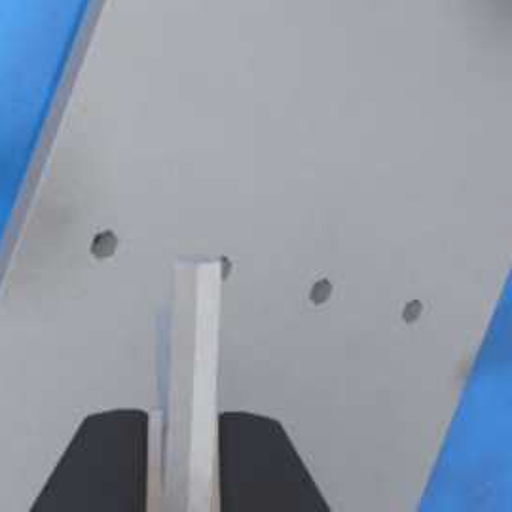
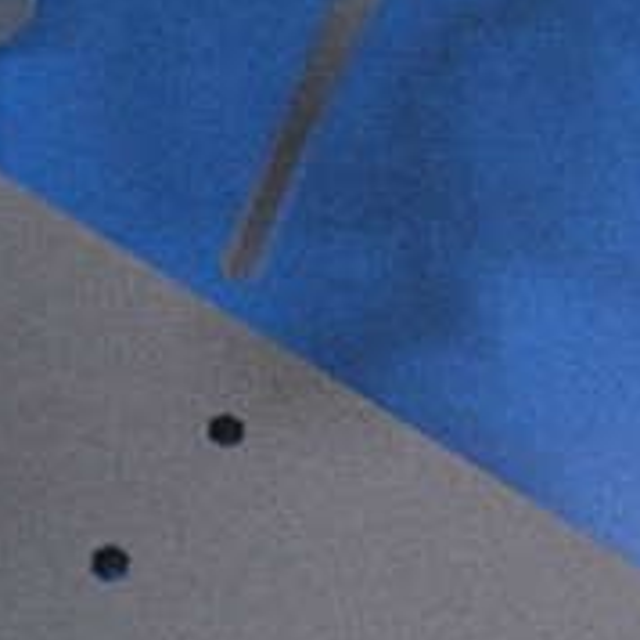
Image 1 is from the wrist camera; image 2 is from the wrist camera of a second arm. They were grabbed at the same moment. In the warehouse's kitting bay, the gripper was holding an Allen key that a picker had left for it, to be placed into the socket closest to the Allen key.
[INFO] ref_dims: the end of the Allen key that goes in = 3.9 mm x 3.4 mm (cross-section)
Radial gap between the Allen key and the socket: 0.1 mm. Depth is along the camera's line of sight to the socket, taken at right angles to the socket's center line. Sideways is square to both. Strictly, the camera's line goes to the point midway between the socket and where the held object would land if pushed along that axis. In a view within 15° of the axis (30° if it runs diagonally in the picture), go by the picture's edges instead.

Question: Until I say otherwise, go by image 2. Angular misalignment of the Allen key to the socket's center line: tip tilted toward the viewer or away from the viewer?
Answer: toward

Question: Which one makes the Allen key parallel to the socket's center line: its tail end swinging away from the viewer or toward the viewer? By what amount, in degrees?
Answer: 26° toward

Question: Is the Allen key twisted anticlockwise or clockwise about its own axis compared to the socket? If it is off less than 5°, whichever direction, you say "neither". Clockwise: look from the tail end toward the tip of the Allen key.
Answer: anticlockwise

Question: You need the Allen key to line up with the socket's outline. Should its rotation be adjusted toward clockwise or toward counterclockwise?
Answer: It should be adjusted toward clockwise.

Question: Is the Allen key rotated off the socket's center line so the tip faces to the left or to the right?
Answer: left

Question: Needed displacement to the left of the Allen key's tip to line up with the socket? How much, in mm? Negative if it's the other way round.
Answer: 0.5

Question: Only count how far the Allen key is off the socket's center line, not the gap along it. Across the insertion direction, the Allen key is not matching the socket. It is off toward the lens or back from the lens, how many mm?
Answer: Back from the lens, 2.9 mm.
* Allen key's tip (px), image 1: [170, 321]
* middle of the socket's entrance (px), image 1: [104, 244]
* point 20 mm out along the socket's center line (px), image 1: [184, 308]
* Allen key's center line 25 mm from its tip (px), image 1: [177, 390]
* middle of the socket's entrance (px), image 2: [226, 430]
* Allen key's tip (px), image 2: [239, 273]
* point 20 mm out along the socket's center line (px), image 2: [232, 311]
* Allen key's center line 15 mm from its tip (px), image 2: [301, 124]
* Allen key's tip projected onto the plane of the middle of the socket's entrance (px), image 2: [232, 406]
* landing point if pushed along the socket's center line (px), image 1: [83, 250]
